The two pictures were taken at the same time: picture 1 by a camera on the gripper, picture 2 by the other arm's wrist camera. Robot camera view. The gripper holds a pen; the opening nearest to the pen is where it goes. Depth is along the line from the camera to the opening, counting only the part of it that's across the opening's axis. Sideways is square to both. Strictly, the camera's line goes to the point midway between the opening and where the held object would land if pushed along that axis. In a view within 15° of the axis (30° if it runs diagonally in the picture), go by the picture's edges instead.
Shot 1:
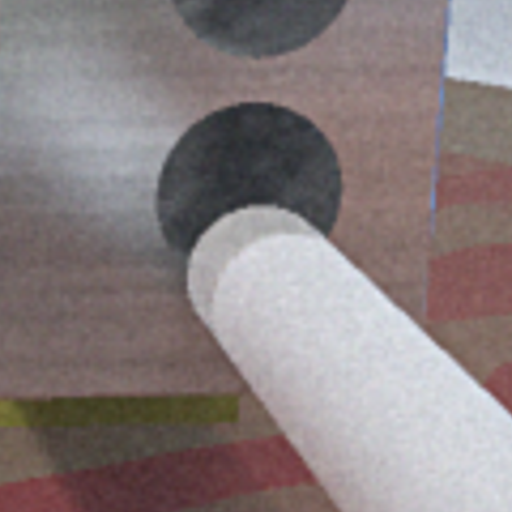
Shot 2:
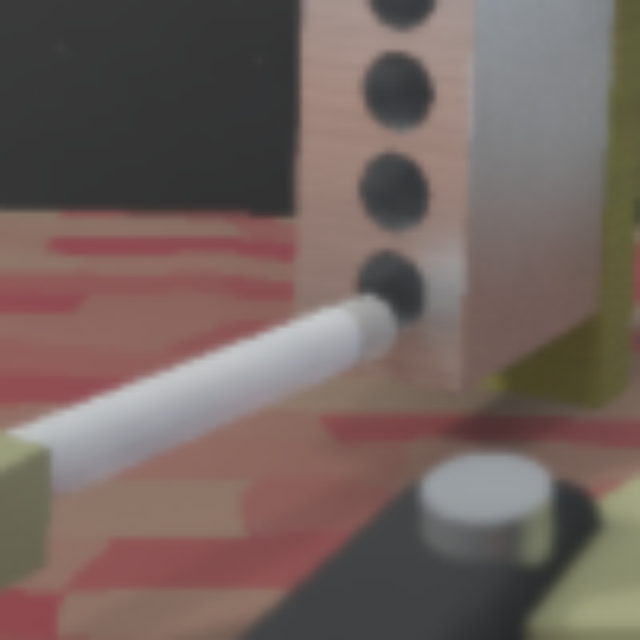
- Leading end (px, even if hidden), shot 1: (255, 271)
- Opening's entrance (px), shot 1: (249, 194)
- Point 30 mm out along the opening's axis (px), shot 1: (366, 290)
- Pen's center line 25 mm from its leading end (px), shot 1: (333, 360)
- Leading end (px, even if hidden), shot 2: (373, 324)
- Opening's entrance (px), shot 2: (391, 290)
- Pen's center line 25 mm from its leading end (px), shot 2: (284, 361)
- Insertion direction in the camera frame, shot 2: [0.41, -0.11, 0.90]
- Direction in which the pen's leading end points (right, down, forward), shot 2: [0.46, -0.10, 0.88]
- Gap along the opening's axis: 5 mm
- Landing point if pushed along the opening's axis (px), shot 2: (387, 317)
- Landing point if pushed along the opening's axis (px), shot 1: (239, 257)
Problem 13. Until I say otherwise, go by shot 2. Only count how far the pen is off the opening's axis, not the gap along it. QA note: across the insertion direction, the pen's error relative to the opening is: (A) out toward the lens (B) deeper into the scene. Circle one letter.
B
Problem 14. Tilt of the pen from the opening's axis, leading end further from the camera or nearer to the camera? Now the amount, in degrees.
2 degrees nearer
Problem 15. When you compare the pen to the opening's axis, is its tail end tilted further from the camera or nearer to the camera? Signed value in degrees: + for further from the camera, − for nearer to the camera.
2
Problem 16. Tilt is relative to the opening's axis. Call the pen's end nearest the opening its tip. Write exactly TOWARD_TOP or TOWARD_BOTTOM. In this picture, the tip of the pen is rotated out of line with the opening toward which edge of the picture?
TOWARD_BOTTOM
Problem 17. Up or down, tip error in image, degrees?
Down 2°
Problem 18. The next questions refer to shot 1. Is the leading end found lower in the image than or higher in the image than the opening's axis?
Lower
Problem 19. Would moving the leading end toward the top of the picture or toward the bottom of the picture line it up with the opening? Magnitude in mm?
5 mm up
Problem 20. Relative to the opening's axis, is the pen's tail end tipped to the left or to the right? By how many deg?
3 degrees left
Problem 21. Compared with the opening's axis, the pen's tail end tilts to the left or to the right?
Left
